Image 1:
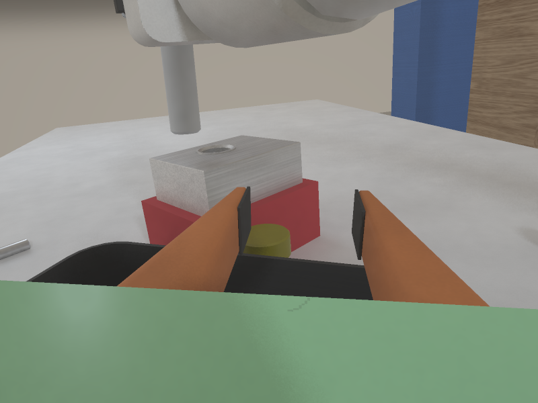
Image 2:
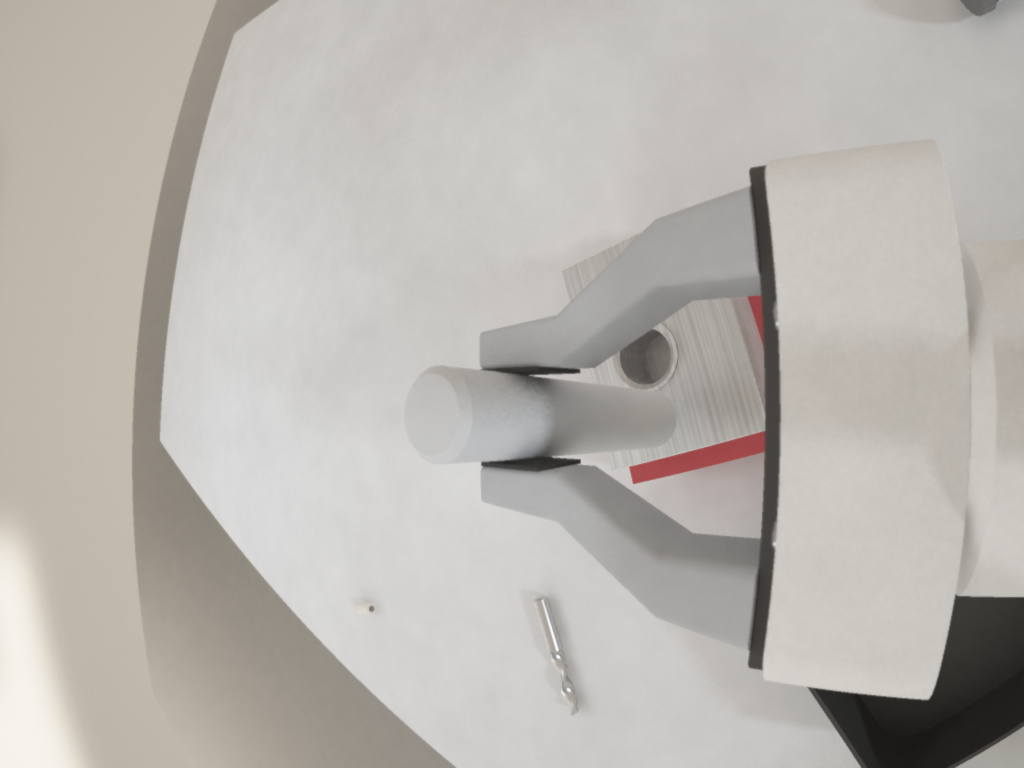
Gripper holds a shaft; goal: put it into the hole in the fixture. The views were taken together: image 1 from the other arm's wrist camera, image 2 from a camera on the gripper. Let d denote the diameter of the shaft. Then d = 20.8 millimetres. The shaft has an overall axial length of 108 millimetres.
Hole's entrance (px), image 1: [216, 148]
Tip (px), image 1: [186, 132]
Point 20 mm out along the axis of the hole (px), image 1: [212, 122]
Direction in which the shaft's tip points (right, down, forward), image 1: [0.04, 0.94, 0.33]
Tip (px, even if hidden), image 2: [652, 419]
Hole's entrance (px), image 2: [642, 355]
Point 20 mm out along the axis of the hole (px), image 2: [619, 352]
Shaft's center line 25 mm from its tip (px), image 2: [620, 419]
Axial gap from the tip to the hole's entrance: 18 mm
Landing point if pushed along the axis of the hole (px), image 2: [671, 417]
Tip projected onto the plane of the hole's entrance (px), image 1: [190, 157]

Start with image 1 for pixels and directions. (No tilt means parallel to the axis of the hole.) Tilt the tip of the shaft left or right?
Right

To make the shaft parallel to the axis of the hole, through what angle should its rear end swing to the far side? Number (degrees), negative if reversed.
-1

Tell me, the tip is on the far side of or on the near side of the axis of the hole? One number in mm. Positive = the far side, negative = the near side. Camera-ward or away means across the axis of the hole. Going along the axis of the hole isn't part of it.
-19

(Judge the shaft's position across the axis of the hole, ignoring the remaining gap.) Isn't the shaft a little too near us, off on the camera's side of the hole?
Yes

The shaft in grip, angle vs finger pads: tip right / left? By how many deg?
Left, 3°
